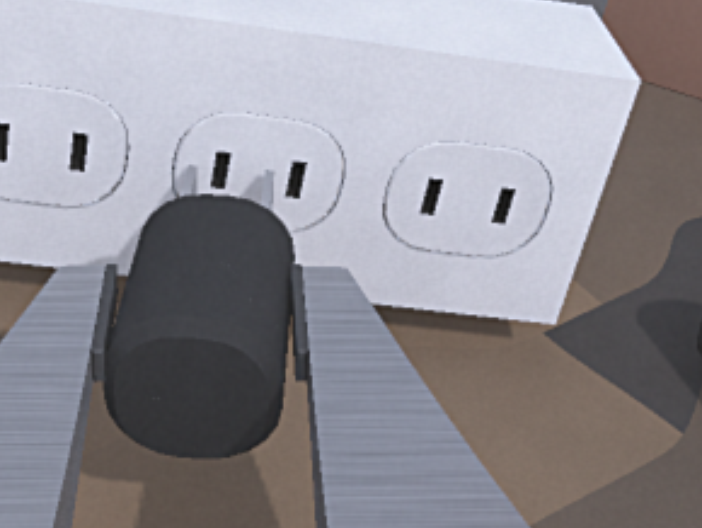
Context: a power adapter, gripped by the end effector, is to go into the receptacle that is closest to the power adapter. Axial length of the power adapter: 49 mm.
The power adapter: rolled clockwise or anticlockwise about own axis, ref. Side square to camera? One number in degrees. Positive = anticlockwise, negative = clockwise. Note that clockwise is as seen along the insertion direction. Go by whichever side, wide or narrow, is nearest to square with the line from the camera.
7.8
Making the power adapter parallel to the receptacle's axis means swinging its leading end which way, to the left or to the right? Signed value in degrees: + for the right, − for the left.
-5.6
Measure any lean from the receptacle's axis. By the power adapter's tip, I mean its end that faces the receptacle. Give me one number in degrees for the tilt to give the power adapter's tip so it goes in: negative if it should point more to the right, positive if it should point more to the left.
+5.6°
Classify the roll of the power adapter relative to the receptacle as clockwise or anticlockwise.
Anticlockwise
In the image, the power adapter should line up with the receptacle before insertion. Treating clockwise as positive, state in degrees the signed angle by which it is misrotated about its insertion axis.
-7.9°
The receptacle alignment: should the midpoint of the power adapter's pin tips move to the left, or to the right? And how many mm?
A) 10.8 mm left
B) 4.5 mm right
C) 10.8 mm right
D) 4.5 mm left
B
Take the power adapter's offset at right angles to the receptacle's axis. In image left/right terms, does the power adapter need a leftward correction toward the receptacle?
No
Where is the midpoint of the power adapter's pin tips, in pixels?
x=231, y=182
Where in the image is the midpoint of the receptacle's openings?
x=258, y=175
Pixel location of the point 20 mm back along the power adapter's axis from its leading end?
x=217, y=258
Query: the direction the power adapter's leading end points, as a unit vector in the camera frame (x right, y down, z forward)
[0.05, -0.44, 0.90]
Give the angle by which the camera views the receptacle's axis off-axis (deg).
33.6
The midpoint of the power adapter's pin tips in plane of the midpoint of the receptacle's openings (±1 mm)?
Yes
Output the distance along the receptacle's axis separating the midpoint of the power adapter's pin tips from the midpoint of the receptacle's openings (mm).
0.8
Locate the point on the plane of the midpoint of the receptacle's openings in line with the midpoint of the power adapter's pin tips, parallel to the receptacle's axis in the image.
x=231, y=179
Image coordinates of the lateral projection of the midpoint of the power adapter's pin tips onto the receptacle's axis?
x=258, y=177
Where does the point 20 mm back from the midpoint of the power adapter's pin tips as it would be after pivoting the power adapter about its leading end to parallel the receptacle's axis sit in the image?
x=230, y=257
